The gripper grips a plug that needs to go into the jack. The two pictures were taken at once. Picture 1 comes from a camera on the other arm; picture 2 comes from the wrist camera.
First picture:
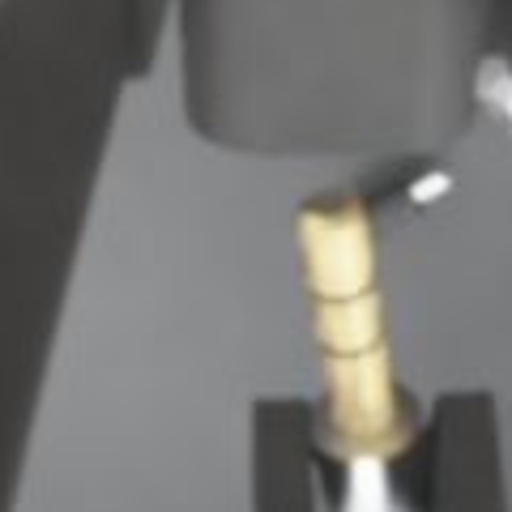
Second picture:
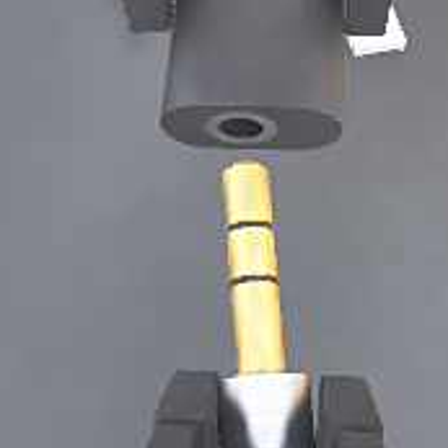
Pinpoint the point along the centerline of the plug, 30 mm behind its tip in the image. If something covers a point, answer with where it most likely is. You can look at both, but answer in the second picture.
(261, 380)

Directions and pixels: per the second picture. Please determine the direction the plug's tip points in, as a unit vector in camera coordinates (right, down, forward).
[-0.10, -0.98, 0.16]

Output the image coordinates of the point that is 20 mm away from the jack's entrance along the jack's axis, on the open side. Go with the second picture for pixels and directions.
(232, 256)

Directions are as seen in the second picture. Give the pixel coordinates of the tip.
(244, 167)

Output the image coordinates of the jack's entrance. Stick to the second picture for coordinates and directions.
(241, 128)

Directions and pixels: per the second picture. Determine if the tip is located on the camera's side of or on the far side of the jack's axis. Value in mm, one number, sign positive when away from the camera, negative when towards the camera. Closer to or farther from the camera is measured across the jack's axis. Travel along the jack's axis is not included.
-4.1

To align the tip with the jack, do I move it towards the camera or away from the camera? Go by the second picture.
Away

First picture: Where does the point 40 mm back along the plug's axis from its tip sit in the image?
(375, 475)

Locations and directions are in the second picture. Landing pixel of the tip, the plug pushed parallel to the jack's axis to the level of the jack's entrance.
(248, 116)

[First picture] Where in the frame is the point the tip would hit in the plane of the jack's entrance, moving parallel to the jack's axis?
(328, 133)

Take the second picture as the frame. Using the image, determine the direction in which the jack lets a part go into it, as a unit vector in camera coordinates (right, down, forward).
[0.03, -0.99, 0.17]

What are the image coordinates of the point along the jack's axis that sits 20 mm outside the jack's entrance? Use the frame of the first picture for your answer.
(315, 271)

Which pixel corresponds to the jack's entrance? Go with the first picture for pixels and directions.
(314, 109)

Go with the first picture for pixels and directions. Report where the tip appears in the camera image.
(328, 203)

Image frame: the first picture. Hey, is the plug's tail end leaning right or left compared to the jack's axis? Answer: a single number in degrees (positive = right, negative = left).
7
